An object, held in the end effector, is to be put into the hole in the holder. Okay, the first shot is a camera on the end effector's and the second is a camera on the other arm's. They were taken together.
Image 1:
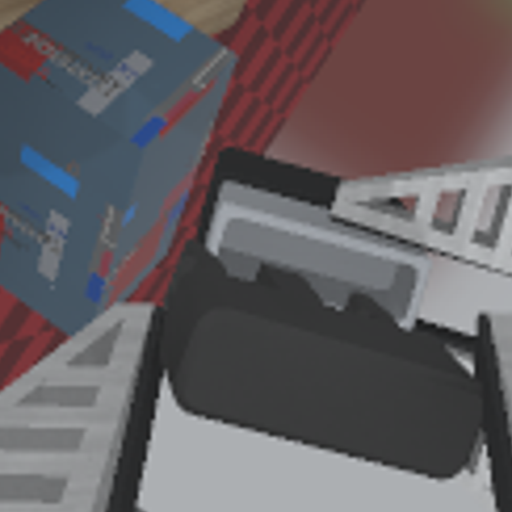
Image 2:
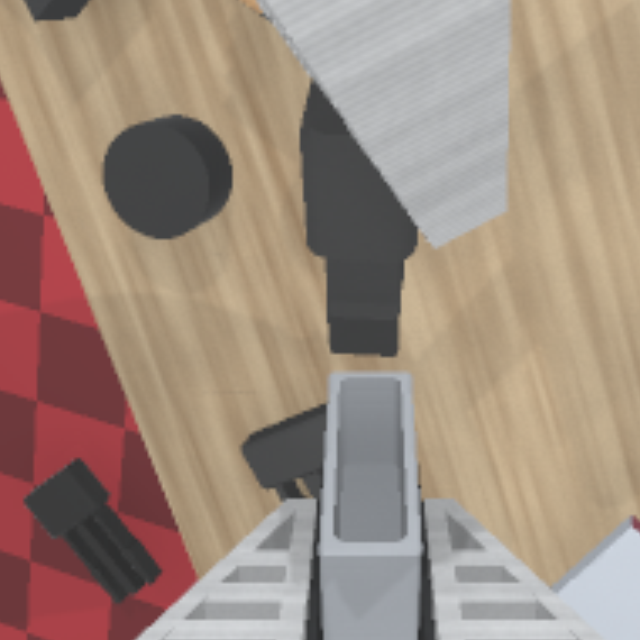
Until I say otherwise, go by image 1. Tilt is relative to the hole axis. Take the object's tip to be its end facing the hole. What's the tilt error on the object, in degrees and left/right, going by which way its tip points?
11° left
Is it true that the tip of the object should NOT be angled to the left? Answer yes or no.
yes
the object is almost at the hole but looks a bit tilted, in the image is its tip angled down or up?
its tip is angled up.
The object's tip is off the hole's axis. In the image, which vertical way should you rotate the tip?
Down
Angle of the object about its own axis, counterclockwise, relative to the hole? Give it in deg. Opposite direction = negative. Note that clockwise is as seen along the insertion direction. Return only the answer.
-5
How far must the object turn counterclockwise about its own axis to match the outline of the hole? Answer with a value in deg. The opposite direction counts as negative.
5
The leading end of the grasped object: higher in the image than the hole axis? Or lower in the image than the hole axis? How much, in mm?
higher, 2.3 mm
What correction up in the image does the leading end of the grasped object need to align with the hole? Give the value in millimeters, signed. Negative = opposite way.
-2.3
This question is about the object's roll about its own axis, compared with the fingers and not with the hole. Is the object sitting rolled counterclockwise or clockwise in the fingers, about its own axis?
clockwise
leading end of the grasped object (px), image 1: (270, 296)
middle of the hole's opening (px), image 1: (316, 269)
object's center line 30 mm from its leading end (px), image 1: (337, 396)
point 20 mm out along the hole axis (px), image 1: (327, 310)
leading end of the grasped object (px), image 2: (372, 274)
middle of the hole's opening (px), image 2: (370, 450)
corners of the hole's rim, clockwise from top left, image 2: (340, 377), (401, 377), (408, 542), (332, 542)
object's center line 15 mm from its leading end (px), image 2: (372, 175)
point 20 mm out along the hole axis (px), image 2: (370, 321)
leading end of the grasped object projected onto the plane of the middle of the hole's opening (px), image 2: (372, 410)
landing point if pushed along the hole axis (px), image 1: (266, 254)
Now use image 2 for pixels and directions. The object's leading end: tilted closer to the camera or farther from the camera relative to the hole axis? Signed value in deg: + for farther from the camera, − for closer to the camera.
12
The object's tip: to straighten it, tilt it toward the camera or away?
Toward, by 12°.
